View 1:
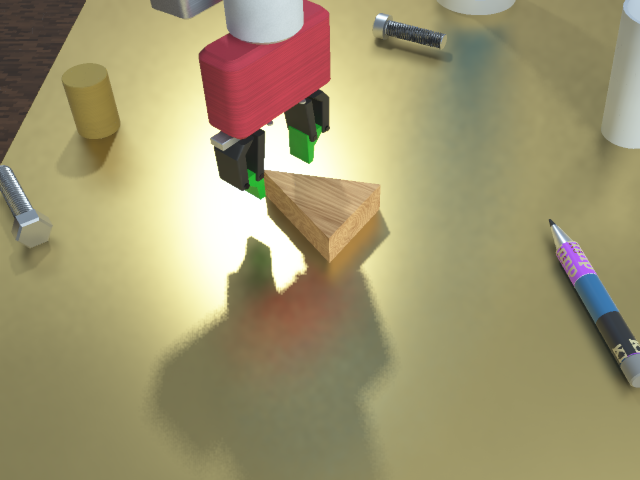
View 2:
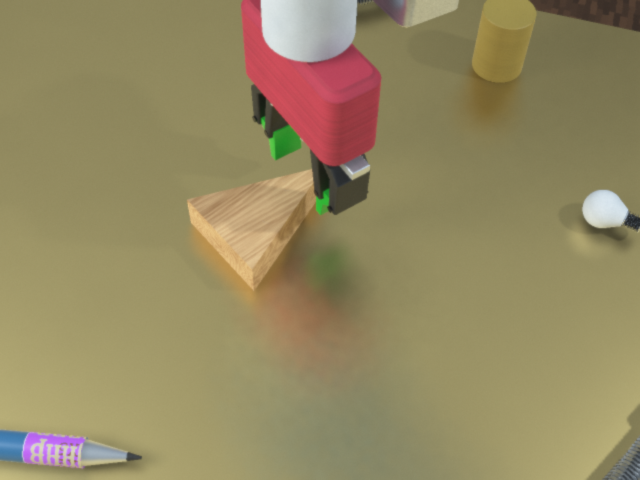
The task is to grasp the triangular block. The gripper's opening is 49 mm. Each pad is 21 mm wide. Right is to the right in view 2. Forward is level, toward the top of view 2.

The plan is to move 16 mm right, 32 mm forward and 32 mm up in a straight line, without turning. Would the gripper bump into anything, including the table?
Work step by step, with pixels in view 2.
Path of the gripper's tip: [308, 177] to [333, 109]
Height above the table: 26 mm to 58 mm
Nothing is in the way.
Answer: No
